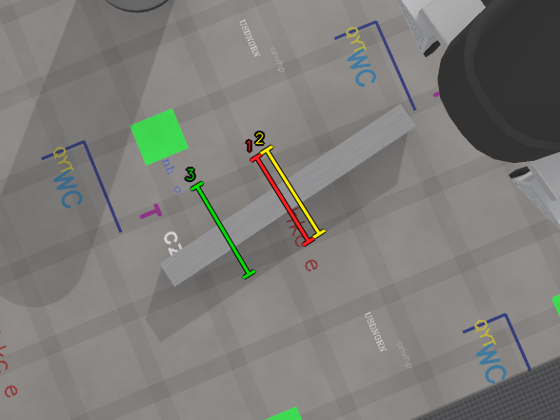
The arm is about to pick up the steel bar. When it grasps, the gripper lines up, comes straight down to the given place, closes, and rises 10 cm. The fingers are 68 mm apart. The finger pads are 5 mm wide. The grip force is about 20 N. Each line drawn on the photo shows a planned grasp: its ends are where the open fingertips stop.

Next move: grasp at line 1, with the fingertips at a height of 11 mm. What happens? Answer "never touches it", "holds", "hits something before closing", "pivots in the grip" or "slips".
holds
